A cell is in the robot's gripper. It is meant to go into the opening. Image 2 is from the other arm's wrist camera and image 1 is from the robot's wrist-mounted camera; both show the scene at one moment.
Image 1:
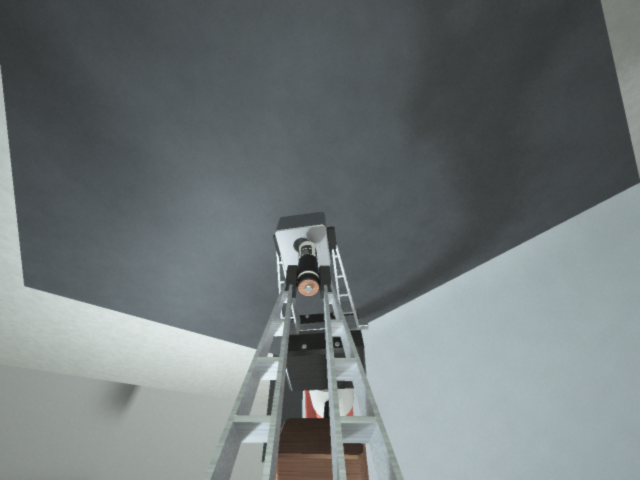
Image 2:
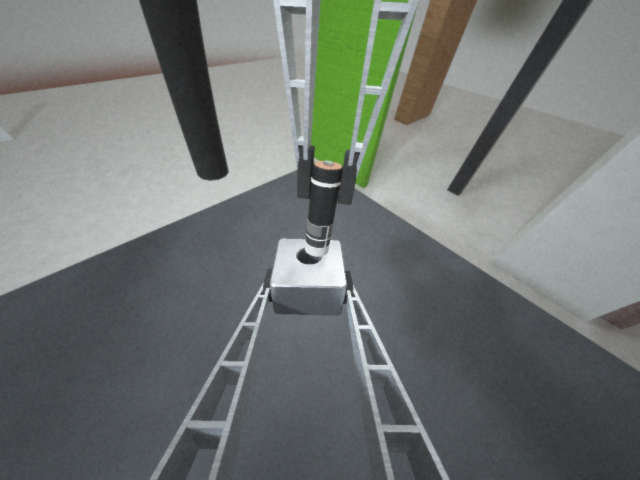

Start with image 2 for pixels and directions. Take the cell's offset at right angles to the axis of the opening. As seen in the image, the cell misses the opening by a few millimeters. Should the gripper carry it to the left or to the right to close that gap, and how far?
To the left, 4.4 mm
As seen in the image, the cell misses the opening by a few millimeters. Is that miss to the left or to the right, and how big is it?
To the right, 4.4 mm
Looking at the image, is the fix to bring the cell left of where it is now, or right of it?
The fix is to bring it left.
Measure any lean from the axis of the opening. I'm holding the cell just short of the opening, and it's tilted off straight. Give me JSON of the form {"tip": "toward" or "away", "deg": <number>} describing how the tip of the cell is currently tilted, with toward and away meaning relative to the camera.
{"tip": "toward", "deg": 3}
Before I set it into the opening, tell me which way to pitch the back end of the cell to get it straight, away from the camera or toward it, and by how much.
Toward the camera by 3°
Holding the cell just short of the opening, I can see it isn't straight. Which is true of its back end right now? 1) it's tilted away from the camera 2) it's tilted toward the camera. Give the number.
1
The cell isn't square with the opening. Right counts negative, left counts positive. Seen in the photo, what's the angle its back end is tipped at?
-4°
